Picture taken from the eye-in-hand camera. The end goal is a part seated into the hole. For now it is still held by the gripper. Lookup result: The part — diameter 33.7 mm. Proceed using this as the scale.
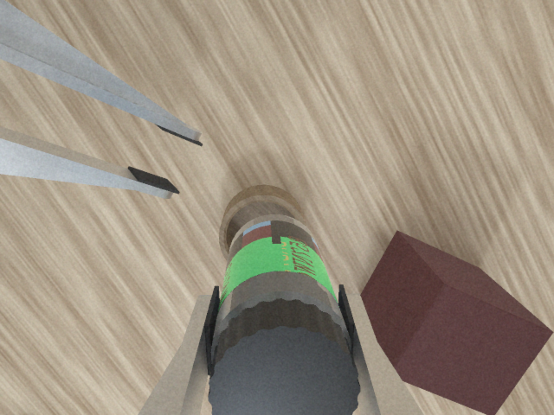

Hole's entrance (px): (263, 238)
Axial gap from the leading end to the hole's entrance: 55 mm
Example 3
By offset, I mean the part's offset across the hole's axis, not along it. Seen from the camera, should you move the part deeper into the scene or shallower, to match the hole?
Deeper
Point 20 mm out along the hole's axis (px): (263, 252)
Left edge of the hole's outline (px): (226, 239)
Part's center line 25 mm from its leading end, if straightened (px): (275, 283)
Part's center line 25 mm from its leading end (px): (276, 283)
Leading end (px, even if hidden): (273, 255)
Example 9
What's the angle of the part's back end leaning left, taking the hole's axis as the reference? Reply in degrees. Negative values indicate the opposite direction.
0
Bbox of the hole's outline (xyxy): [226, 202, 300, 272]
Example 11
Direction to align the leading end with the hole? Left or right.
Left
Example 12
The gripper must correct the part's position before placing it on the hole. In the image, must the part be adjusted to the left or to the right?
To the left
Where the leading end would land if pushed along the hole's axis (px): (271, 213)
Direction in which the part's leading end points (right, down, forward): [-0.04, -0.27, 0.96]
